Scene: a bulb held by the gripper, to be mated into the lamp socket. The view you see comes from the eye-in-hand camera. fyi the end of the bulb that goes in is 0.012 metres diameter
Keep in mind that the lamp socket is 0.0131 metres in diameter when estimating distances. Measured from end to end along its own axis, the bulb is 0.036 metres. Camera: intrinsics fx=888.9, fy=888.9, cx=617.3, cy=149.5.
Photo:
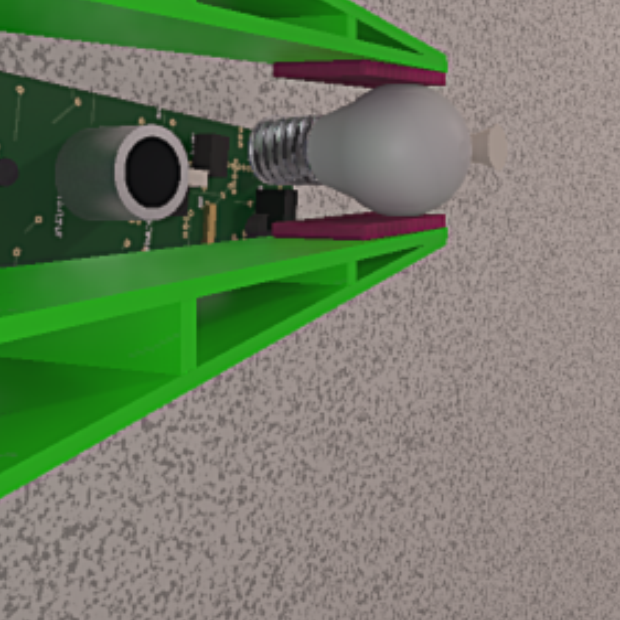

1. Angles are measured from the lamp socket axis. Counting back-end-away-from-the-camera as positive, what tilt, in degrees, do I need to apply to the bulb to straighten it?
2 degrees

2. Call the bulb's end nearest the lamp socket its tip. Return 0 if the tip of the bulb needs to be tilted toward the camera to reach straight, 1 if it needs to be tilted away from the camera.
0

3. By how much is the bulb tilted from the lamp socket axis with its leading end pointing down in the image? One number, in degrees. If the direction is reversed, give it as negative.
-2

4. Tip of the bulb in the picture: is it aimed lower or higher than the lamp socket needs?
higher

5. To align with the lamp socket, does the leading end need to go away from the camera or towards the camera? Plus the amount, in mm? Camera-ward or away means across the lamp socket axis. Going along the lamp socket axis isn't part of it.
3.0 mm away

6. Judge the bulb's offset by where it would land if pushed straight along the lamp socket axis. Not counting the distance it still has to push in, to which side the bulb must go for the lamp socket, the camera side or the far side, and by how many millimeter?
To the far side, 3.0 mm.

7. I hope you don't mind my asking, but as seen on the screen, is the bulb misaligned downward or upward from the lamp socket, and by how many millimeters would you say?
Upward, 3.1 mm

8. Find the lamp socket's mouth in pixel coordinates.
(153, 172)

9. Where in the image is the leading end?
(270, 150)

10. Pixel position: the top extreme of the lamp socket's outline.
(152, 135)

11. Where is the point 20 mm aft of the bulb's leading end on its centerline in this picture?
(373, 150)

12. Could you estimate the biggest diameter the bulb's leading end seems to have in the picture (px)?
69

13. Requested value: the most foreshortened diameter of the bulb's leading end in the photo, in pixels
47

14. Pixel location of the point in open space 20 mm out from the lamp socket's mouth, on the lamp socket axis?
(247, 169)

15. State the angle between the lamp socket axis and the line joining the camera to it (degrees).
46

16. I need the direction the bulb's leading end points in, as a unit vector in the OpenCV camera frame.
[-0.95, 0.00, 0.31]

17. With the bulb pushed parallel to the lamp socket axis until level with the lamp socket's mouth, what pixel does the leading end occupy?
(139, 155)

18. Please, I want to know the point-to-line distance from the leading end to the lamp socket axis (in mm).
4.4

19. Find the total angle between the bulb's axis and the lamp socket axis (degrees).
3
